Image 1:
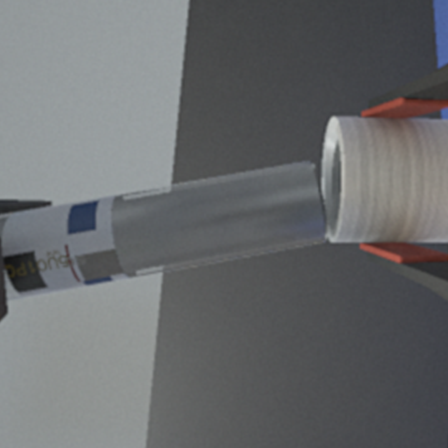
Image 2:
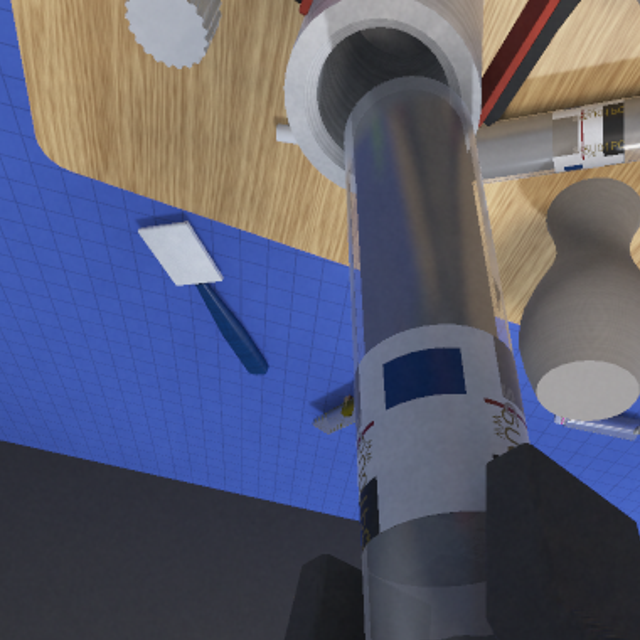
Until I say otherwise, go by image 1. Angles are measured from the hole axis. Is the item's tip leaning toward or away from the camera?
It's leaning toward the camera.

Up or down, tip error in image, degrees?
Up 10.6°

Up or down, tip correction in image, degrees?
Down 10.6°

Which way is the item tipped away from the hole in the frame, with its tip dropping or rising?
rising

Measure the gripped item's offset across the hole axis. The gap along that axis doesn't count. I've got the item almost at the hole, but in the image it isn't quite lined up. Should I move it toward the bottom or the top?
top

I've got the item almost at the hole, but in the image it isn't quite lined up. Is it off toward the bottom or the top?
bottom
